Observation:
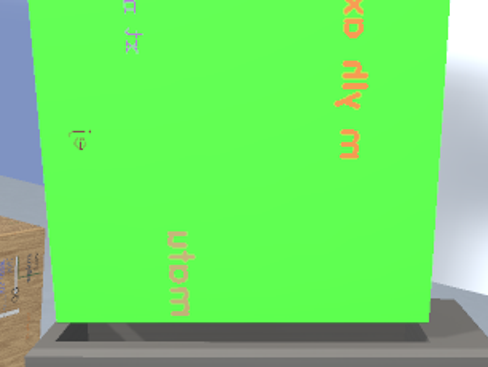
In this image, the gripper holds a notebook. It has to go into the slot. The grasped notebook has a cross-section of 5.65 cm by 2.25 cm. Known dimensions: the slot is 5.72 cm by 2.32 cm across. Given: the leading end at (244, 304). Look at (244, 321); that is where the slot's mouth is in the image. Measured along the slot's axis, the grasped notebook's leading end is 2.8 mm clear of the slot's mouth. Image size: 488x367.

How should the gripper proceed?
It's lined up and straight, so push it straight in.

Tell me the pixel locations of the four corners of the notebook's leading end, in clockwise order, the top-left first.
(86, 289), (405, 289), (428, 323), (56, 323)

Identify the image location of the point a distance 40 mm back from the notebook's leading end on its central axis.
(241, 42)

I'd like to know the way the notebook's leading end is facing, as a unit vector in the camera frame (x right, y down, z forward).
[0.00, 0.94, 0.34]

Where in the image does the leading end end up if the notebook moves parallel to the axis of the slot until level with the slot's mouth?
(244, 321)

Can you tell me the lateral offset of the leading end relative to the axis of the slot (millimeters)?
0.1 mm
